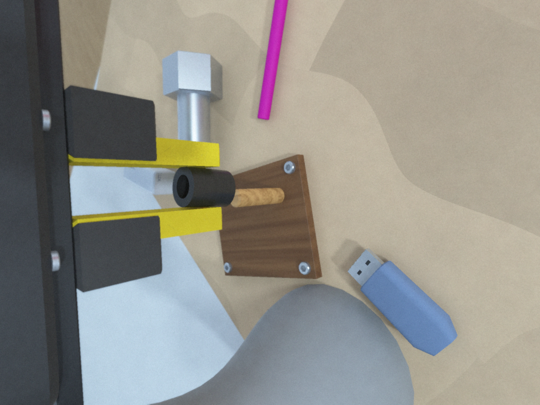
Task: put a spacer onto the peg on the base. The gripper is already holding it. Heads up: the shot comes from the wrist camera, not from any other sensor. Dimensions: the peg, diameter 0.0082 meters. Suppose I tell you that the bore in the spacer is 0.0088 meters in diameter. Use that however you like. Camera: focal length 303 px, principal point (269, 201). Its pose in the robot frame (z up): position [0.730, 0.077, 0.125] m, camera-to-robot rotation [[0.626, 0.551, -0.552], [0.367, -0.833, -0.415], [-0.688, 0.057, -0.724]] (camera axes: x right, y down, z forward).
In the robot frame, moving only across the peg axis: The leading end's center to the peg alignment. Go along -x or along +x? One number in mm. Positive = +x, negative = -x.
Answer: -3.9
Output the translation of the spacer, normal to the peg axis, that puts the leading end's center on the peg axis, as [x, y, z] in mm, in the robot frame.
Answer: [-3.9, -7.9, 0.0]
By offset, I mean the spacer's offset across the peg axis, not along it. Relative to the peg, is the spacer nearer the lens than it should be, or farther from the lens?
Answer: Nearer
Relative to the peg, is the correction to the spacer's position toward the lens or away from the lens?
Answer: Away from the lens
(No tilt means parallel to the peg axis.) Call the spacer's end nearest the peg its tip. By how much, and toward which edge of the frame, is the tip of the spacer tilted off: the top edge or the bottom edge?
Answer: 4° toward the bottom edge
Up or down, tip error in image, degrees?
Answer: Down 4°
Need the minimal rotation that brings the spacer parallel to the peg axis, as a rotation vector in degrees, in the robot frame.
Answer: [3, 2, 0]
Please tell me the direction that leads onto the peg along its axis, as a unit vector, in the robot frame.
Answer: [0.00, 0.00, -1.00]
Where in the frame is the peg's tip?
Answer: (233, 198)
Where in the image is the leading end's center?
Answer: (224, 188)
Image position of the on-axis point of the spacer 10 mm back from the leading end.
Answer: (203, 187)
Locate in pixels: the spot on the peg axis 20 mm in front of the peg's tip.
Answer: (195, 200)
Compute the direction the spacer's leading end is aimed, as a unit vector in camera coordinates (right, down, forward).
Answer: [0.69, 0.01, 0.72]
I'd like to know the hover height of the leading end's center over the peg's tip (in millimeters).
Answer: 11.0
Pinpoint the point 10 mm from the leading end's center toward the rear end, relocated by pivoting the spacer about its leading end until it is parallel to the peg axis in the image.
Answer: (203, 189)
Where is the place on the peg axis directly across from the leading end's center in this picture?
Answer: (213, 199)
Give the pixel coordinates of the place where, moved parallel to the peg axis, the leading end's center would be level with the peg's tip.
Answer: (244, 188)
